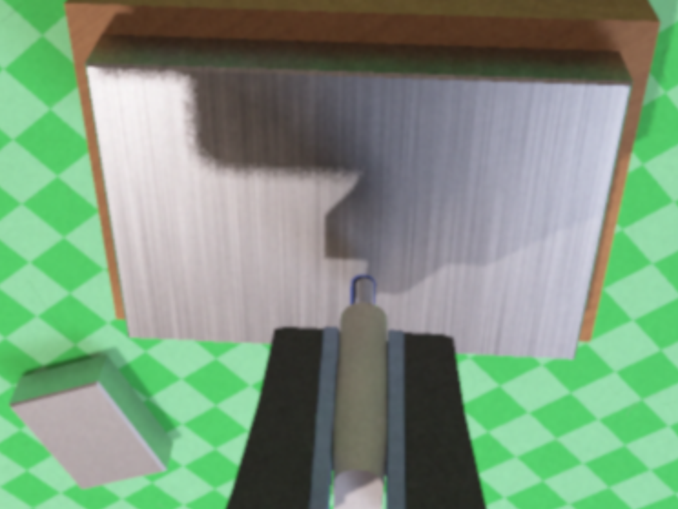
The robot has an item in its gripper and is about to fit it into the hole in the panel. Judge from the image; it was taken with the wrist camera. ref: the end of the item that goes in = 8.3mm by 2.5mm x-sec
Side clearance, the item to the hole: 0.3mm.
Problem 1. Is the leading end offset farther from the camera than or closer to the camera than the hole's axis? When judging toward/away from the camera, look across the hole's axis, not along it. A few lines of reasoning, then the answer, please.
Leading end at [364, 298], hole at [362, 297]
Gap along the axis ≈ 3.5 mm
Pushed straight in, it lands at [365, 281]
Its miss has a component of 17.0 px closer to the camera
Scale that way ≈ 4.87 px/mm
Offset = 17.0 / 4.87 = 3.5 mm
Final answer: Closer

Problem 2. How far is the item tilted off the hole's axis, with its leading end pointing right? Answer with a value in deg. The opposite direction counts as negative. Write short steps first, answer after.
Leading end at [364, 298]
30 mm back along its center line: [358, 485]
If it were straight, that would be at [358, 485]
The difference has a component of 0.0 px left
At about 8.52 px/mm, that's 0.0 / 8.52 = 0.0 mm
Its tail end leans asin(0.0 / 30) = 0° that way
Final answer: 0
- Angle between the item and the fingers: 1°
